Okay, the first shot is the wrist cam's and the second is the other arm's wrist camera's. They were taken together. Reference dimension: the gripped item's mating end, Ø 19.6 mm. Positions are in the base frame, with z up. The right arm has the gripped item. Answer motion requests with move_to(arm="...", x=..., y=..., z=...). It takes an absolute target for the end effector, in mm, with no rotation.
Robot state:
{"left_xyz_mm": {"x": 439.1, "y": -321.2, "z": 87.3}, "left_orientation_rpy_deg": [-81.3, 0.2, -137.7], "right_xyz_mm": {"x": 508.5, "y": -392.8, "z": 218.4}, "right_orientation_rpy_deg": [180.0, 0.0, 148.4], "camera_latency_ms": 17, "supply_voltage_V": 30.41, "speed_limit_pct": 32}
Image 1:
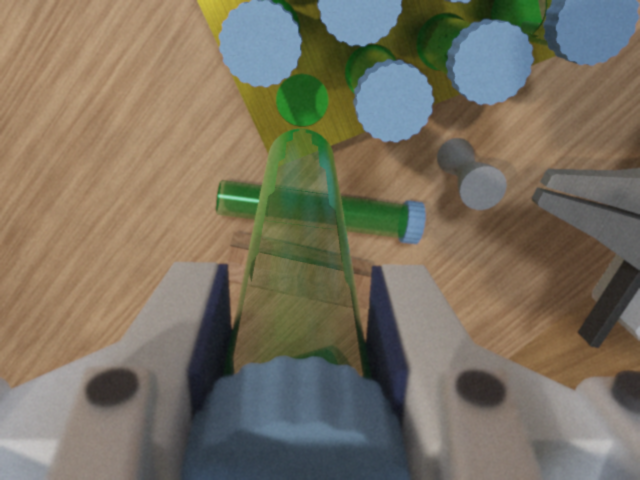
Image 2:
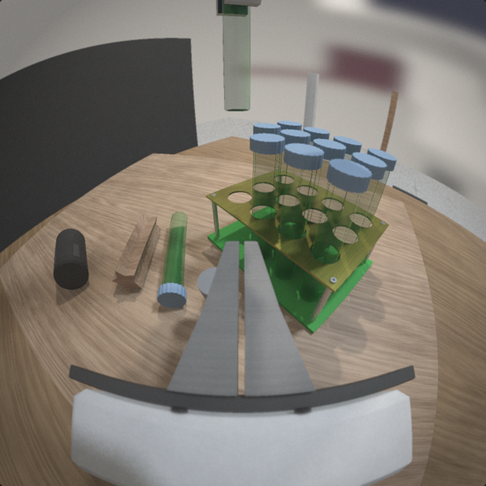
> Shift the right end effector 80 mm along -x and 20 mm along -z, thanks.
move_to(arm="right", x=428.5, y=-392.8, z=198.4)
